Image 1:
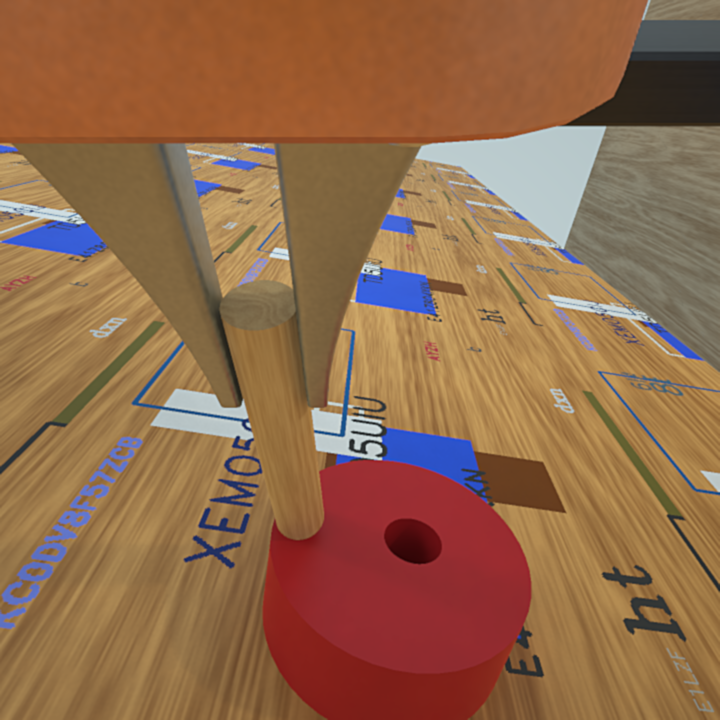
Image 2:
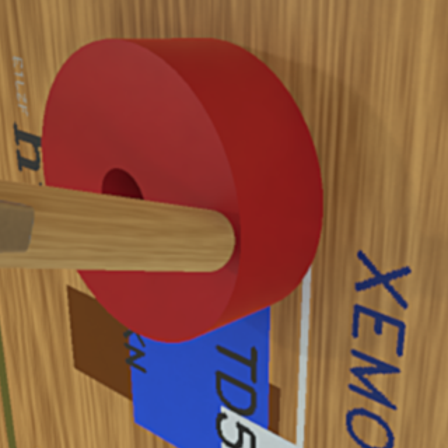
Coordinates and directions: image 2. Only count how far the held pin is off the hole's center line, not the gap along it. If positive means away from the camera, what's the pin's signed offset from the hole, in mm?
-23.4 mm

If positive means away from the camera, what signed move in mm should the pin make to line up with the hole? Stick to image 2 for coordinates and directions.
+23.4 mm

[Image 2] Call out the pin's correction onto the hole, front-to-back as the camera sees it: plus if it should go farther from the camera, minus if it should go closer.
+23.4 mm

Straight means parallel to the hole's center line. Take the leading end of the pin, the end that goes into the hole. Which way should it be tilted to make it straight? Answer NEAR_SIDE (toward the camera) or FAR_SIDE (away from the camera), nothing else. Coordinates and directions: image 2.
NEAR_SIDE

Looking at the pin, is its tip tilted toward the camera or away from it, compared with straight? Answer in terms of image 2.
away

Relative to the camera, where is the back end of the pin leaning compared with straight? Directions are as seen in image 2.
Toward the camera

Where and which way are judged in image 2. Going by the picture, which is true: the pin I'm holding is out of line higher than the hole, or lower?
lower

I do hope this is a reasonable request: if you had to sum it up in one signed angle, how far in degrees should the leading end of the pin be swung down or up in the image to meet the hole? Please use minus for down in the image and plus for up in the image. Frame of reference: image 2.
+14.0°

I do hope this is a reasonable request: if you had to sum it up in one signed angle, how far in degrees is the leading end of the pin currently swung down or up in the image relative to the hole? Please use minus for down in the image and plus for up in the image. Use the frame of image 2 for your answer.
-14.0°
